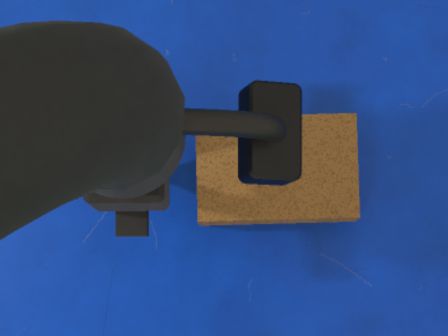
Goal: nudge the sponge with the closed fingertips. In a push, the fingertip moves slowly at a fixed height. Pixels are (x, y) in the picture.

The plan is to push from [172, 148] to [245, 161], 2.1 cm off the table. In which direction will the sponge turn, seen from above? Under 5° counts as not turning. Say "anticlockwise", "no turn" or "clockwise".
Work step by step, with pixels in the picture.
In the picture, it goes mostly right.
The center of mass is at [276, 170].
The push's line passes through the center of mass.
Pushing right, through the center of mass, slides it with almost no turn.
Answer: no turn
